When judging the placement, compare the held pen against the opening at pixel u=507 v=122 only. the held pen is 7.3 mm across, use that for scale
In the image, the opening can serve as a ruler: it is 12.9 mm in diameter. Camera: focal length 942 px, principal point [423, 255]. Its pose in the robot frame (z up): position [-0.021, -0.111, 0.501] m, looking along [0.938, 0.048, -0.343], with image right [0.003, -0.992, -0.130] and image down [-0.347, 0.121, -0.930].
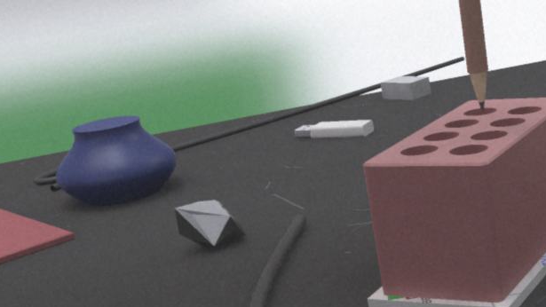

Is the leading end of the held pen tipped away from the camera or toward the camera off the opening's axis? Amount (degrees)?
away, 1 deg

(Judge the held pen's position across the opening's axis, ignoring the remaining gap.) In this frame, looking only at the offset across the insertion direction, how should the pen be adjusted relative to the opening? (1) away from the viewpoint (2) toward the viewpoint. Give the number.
1

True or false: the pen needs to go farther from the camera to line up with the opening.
True

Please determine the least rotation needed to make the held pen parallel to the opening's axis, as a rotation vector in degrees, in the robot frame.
[1, 1, 0]

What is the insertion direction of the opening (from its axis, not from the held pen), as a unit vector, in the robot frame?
[0.00, 0.00, -1.00]

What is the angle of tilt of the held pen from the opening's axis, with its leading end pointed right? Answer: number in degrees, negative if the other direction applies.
0

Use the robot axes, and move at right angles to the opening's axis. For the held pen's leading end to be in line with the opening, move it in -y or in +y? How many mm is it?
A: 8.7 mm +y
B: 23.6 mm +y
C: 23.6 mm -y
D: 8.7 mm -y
D

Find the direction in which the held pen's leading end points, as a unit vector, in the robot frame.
[0.03, -0.01, -1.00]
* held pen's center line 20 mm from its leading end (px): [475, 53]
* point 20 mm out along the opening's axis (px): [501, 66]
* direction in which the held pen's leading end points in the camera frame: [0.14, 0.92, 0.37]
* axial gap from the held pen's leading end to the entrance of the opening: 7.1 mm
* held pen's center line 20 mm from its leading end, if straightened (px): [476, 53]
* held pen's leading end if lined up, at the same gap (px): [505, 102]
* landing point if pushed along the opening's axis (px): [484, 131]
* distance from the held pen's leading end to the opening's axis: 13.0 mm
